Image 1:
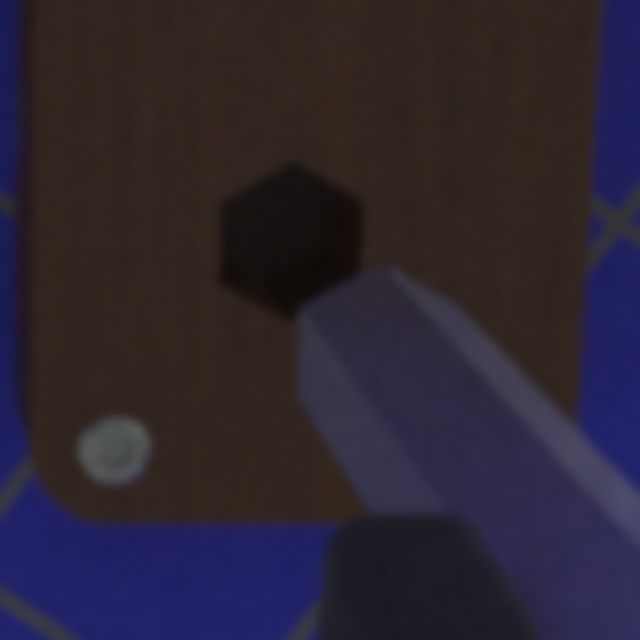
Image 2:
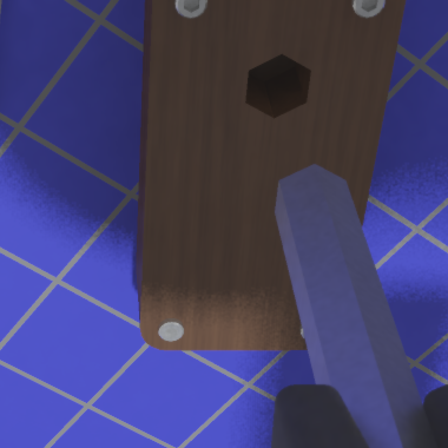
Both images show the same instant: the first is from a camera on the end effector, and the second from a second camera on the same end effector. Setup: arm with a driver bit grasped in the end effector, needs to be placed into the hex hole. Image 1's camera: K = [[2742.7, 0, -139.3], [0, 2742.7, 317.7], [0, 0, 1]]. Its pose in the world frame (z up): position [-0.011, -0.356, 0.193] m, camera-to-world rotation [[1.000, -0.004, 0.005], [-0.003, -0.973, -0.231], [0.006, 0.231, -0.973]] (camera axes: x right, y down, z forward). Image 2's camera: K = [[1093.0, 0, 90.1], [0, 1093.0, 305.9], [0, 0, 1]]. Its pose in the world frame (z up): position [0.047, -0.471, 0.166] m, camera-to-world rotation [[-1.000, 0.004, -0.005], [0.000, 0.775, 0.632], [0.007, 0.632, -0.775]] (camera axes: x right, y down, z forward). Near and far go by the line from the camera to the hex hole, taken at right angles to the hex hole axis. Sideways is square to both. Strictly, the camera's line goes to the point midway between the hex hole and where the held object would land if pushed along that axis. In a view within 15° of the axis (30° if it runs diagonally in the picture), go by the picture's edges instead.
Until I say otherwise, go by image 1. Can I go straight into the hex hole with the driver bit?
Yes. It's lined up and straight, so guide it straight in.
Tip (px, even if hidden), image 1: (375, 349)
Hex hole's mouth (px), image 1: (291, 242)
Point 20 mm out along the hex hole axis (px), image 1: (346, 312)
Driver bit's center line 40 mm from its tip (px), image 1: (564, 589)
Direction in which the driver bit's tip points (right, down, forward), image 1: [-0.01, -0.23, 0.97]
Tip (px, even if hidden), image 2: (309, 194)
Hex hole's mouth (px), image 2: (277, 86)
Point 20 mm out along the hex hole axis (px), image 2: (298, 156)
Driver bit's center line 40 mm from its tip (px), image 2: (372, 410)
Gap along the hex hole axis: 29.1 mm
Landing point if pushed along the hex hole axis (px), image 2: (277, 87)
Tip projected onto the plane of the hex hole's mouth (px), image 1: (291, 241)
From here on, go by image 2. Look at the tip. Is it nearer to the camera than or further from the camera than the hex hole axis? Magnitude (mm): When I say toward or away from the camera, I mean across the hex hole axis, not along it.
Further, 0.1 mm
